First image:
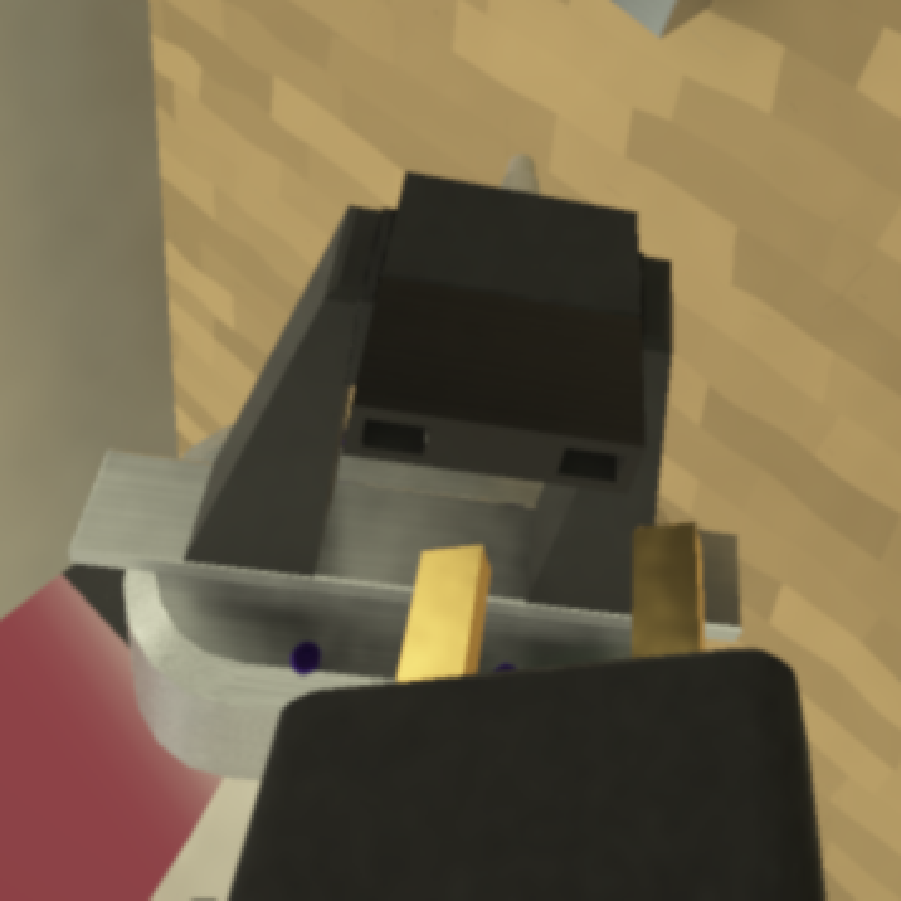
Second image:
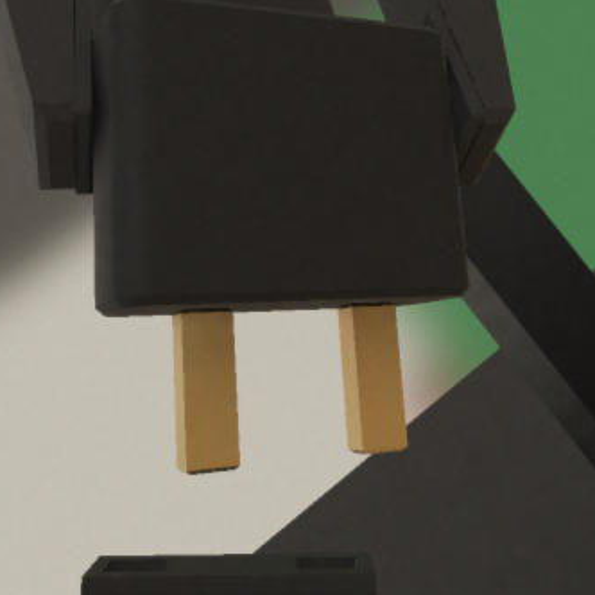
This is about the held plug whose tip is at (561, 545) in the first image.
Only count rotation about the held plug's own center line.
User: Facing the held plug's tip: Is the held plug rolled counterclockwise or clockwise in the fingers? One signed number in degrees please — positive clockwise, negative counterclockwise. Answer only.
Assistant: 10

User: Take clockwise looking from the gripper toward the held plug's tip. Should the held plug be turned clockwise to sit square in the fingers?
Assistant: yes

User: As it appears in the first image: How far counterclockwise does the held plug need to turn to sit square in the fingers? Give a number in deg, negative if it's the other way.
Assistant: -10
